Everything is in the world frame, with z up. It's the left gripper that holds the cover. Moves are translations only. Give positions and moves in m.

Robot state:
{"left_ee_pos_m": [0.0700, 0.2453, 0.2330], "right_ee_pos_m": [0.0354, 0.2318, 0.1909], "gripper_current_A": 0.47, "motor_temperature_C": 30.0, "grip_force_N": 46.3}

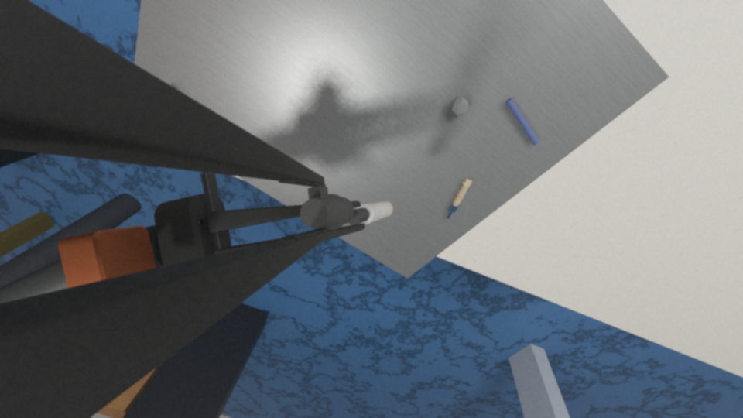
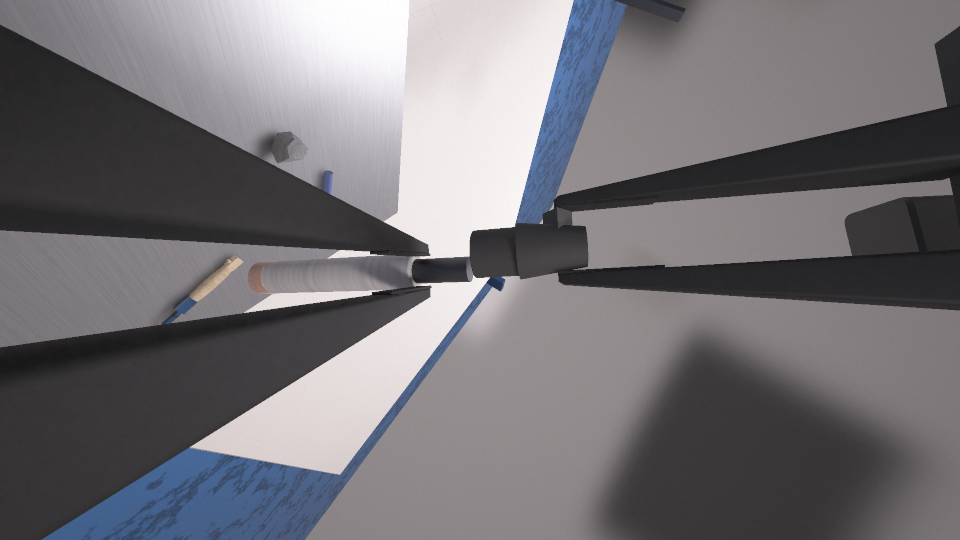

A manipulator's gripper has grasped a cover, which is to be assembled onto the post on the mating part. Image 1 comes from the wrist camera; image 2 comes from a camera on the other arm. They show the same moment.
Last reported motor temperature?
30.0 C
